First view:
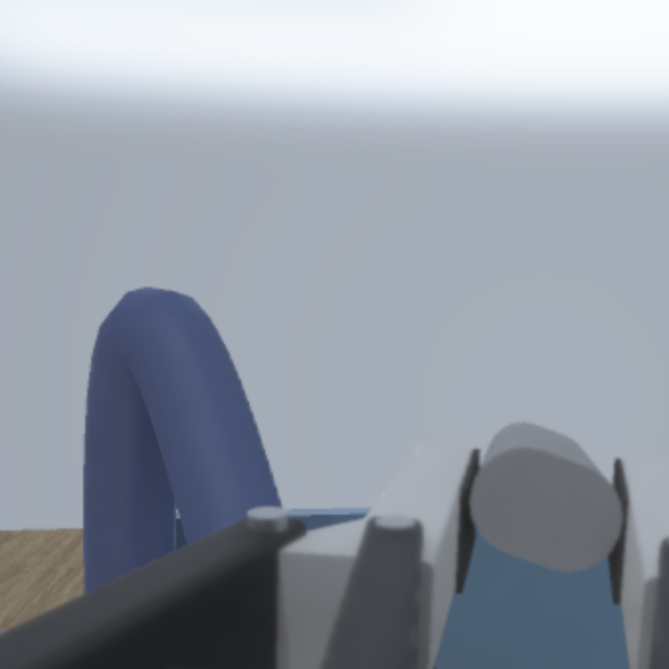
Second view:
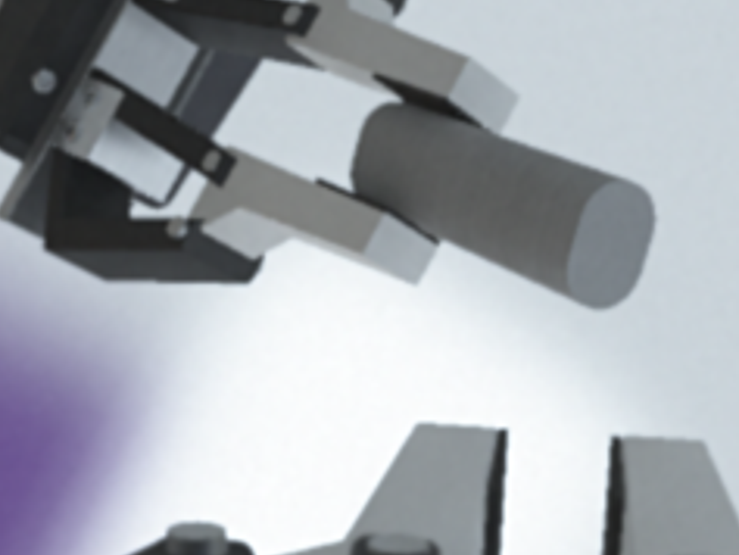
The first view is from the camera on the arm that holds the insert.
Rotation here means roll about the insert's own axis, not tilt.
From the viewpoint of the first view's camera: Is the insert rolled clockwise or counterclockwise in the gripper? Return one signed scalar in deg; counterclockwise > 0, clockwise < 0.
-16.2
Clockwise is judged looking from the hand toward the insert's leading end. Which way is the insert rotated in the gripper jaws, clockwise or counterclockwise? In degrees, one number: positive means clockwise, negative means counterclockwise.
16.2
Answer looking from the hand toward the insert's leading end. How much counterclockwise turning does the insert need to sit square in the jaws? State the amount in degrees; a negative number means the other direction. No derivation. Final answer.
16.2
